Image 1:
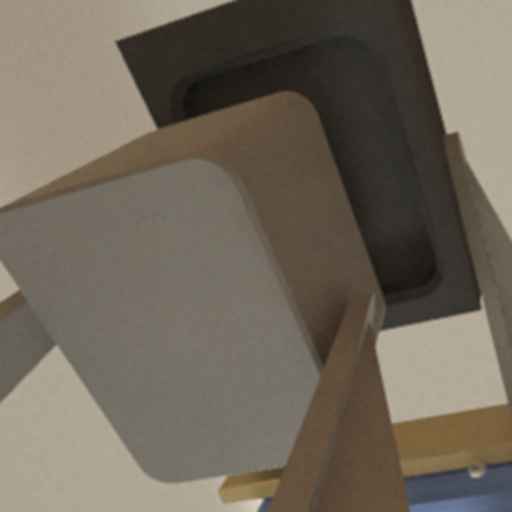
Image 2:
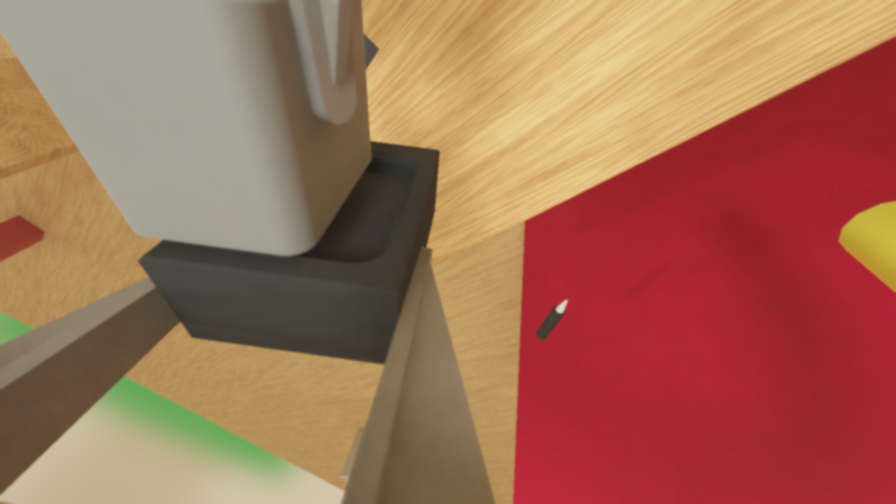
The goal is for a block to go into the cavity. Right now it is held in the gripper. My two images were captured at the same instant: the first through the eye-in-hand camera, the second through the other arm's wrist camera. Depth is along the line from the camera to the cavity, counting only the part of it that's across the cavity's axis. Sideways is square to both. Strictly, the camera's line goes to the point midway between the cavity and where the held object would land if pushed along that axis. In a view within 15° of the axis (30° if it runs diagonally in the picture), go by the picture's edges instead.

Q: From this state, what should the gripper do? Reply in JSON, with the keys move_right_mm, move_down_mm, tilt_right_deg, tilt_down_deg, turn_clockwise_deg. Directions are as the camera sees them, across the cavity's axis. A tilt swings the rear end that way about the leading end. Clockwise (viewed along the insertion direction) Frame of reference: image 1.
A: {"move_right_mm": 11.3, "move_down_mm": -9.4, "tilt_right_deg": 0, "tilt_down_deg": 0, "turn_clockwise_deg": 0}
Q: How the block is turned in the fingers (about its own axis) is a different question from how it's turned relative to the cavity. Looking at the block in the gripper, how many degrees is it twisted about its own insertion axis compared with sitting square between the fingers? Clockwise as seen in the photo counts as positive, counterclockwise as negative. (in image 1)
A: -22°
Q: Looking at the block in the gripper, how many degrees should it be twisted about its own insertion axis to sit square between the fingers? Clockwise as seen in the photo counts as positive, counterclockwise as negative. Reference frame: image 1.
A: 22°
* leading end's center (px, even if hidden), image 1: (267, 234)
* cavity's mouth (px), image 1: (314, 194)
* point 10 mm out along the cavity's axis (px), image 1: (302, 210)
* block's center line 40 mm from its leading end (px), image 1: (197, 326)
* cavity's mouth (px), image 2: (331, 188)
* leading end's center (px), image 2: (277, 186)
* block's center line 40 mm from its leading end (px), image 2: (230, 19)
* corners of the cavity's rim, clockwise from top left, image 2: (194, 236), (302, 143), (417, 158), (376, 261)
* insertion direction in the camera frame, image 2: [-0.09, 0.76, 0.64]
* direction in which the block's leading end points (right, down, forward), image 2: [-0.09, 0.76, 0.65]
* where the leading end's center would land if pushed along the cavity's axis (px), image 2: (278, 192)
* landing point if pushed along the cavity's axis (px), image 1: (270, 231)
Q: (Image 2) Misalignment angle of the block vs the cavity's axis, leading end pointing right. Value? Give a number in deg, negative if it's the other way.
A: 0
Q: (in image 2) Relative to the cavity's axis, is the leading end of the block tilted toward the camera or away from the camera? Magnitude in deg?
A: 0°
